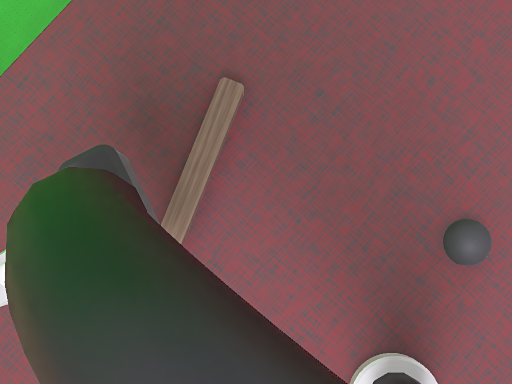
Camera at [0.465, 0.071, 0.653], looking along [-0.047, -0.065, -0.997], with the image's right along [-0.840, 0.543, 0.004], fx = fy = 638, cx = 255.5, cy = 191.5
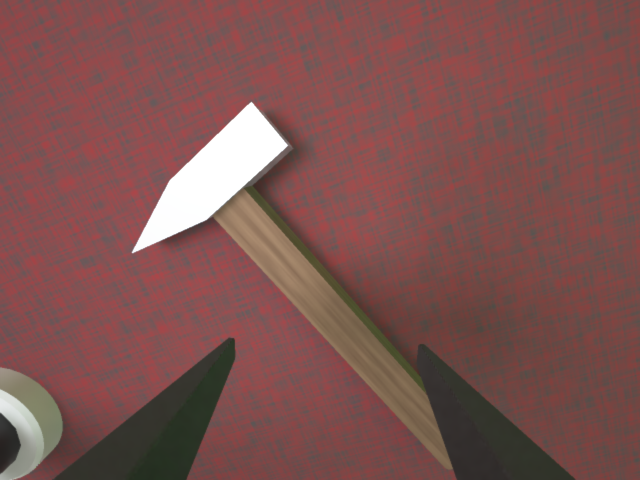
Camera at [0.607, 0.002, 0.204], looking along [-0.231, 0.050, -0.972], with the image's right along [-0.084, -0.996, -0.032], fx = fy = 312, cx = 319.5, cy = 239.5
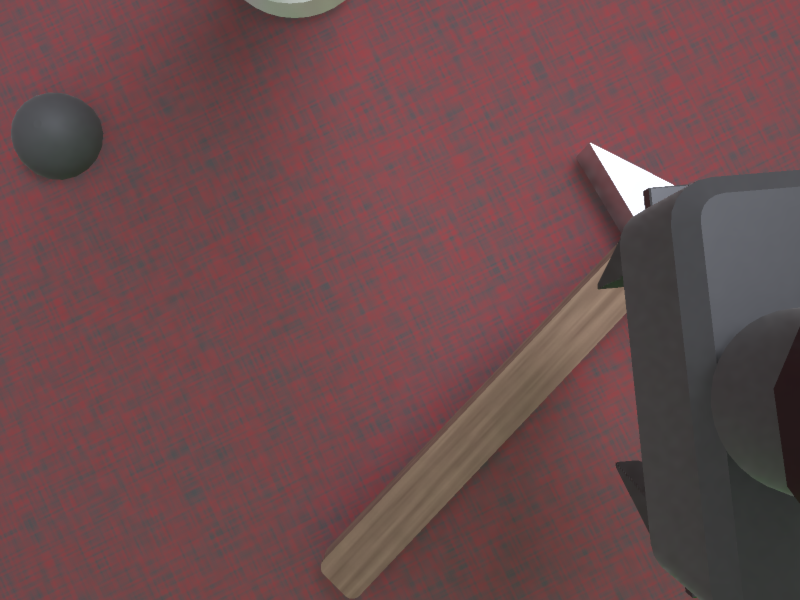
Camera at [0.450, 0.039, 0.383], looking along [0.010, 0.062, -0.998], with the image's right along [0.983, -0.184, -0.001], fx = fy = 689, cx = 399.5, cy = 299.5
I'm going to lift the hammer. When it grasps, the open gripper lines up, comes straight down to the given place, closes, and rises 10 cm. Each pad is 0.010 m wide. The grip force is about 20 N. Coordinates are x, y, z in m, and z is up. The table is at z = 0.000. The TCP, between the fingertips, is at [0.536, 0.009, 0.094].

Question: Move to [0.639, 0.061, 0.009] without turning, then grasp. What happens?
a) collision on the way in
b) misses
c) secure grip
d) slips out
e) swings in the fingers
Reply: d

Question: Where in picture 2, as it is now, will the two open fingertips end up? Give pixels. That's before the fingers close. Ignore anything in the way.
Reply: [166, 117] and [287, 118]

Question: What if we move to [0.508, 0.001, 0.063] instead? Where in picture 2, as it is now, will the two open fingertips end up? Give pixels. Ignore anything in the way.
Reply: [276, 360] and [418, 365]

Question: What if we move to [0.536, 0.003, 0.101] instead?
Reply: [245, 357] and [439, 364]
